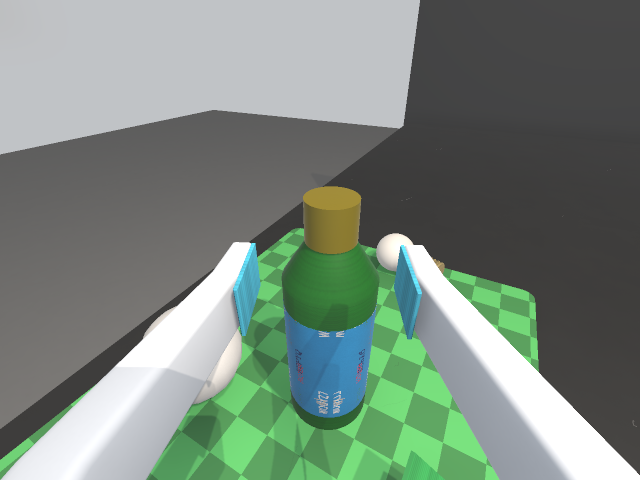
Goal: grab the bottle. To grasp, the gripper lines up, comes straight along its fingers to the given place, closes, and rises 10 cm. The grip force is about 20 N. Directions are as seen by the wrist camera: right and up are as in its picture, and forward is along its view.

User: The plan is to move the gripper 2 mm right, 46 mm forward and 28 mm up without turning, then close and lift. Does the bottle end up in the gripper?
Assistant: Yes.

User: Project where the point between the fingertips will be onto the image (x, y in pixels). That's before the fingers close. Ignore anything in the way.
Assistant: (328, 200)

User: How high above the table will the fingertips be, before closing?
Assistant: 154 mm

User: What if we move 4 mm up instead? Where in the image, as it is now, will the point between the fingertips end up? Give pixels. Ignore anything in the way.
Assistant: (327, 255)

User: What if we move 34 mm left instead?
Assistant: (230, 265)

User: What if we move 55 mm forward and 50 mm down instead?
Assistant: (324, 352)

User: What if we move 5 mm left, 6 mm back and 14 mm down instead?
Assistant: (311, 309)
